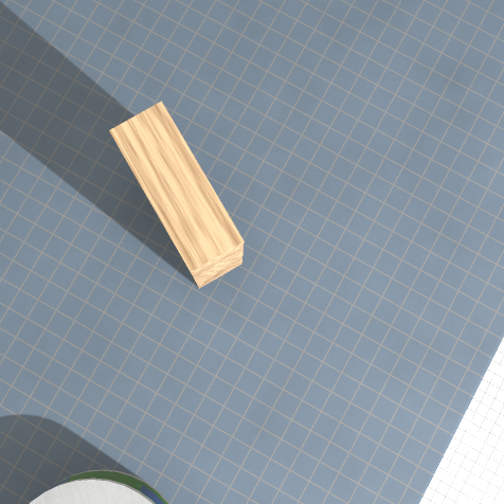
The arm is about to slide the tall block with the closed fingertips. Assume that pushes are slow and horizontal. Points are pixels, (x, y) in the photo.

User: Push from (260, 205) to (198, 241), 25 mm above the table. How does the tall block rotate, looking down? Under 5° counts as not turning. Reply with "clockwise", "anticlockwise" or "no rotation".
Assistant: clockwise
